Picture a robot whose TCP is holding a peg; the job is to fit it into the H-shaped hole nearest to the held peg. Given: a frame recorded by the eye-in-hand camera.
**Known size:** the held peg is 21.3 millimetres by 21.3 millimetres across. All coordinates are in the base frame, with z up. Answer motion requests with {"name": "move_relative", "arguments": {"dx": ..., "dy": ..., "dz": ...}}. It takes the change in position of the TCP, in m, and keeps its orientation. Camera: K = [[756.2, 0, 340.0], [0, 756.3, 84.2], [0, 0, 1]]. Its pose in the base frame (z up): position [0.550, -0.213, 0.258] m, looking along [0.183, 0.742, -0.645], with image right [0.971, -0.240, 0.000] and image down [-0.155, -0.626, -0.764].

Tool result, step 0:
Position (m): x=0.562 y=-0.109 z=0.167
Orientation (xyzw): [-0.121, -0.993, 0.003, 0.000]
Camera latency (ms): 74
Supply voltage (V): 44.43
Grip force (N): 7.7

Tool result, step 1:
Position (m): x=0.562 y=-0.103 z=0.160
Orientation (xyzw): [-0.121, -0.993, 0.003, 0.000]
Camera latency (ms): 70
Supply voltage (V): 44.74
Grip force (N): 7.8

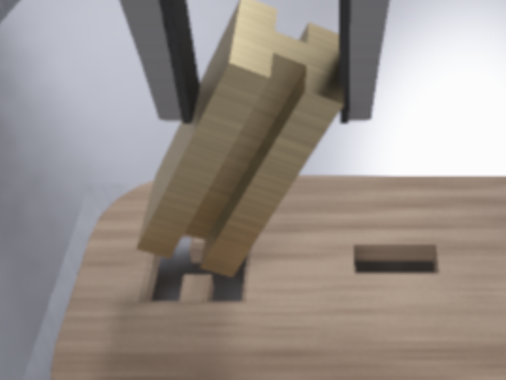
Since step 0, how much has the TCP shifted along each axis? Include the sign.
x=0.000 y=0.006 z=-0.007
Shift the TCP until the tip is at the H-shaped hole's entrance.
{"name": "move_relative", "arguments": {"dx": 0.000, "dy": 0.000, "dz": -0.012}}
